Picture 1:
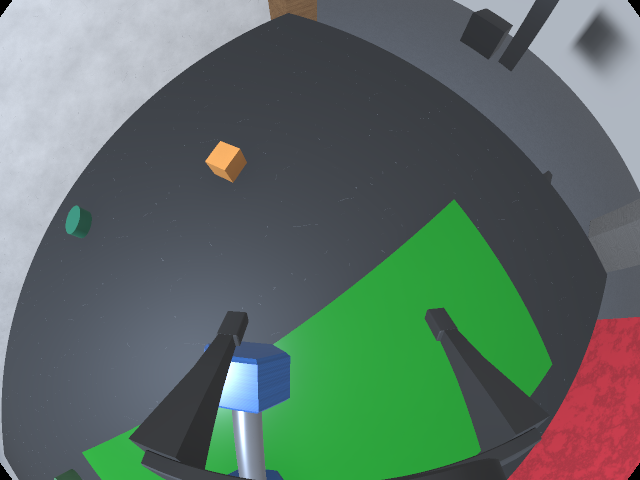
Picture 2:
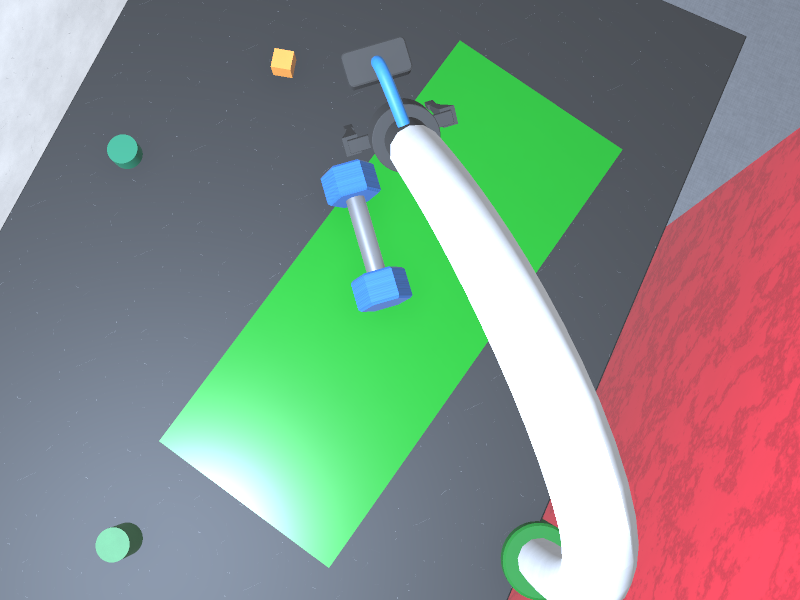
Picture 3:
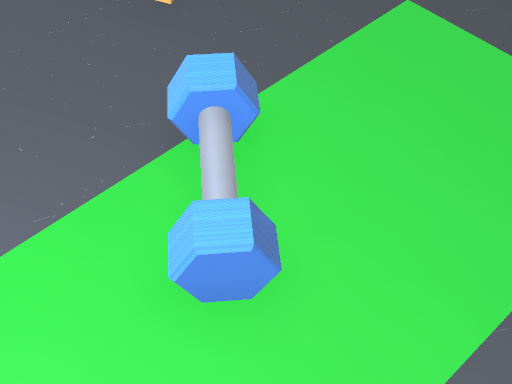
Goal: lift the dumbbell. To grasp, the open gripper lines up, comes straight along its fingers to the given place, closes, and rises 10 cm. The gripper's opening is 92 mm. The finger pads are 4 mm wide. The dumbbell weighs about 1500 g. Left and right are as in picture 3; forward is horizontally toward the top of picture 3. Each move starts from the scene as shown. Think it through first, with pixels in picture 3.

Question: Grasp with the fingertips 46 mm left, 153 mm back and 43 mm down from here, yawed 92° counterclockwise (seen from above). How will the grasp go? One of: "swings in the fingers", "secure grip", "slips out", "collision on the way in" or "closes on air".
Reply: Open fingertips: (220, 131) and (236, 237)
Their height above the table: 46 mm
Way in: a finger hits the dumbbell at (251, 222).
Answer: collision on the way in

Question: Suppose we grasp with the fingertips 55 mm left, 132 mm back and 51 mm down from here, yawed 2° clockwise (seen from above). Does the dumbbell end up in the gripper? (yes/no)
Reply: Open fingertips: (149, 168) and (283, 161)
Their height above the table: 38 mm
Way in: clear.
The fingers overlap it by 6 mm from their tips.
They meet a corner or a slope.
That's too steep for friction to hold.
Answer: no
